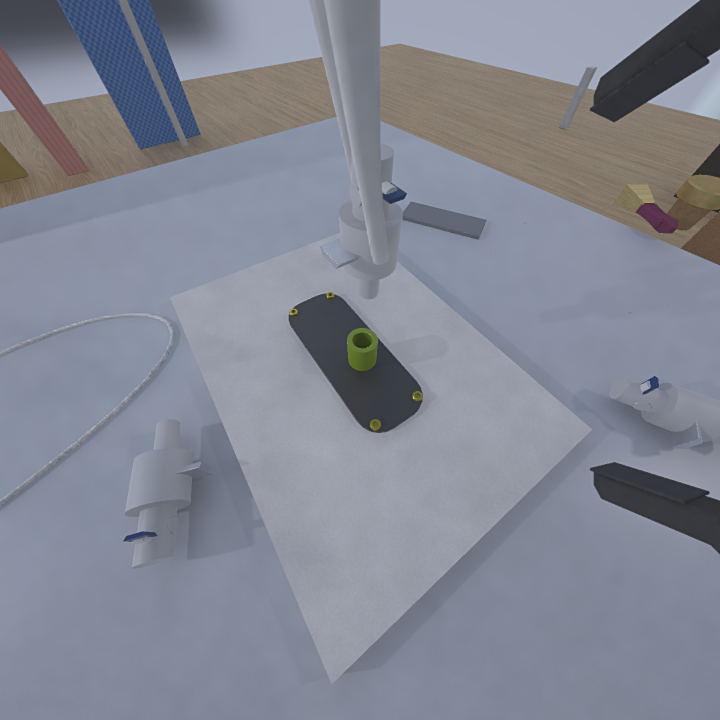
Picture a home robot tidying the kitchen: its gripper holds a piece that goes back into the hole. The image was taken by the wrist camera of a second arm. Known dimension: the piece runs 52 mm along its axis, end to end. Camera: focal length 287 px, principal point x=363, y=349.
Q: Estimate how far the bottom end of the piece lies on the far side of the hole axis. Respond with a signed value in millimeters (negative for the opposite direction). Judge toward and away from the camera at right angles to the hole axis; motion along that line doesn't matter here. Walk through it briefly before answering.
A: Tip at x=368, y=292, hole at x=362, y=339
Gap along the axis ≈ 23.7 mm
Pushed straight in, it lands at x=367, y=327
Its miss has a component of 12.2 px to the far side
Scale that way ≈ 1.63 px/mm
Offset = 12.2 / 1.63 = 7.5 mm
So: +7.5
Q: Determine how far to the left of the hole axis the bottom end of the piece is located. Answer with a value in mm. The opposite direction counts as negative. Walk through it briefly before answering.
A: Tip at x=368, y=292, hole at x=362, y=339
Gap along the axis ≈ 23.7 mm
Pushed straight in, it lands at x=367, y=327
Its miss has a component of 4.7 px right
Scale that way ≈ 2.07 px/mm
Offset = 4.7 / 2.07 = 2.3 mm
So: -2.3
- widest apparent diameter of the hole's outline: 20 px
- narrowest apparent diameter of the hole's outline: 16 px
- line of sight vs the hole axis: 37°
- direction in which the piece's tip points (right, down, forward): [-0.01, 0.57, 0.82]
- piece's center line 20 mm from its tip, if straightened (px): x=369, y=252
